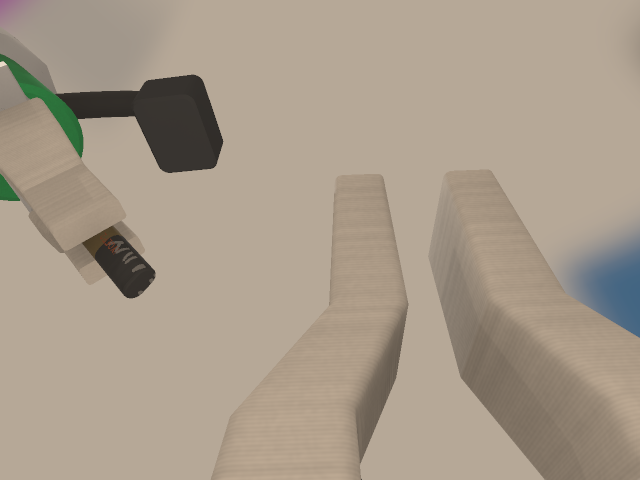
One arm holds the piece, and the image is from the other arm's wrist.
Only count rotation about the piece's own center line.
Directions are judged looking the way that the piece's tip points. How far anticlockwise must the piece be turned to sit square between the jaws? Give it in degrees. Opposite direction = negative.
+22
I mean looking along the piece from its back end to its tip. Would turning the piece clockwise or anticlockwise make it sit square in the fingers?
anticlockwise
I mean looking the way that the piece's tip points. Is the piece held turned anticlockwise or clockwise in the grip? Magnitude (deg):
clockwise, 22°
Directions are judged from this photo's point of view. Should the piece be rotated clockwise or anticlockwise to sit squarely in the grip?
clockwise
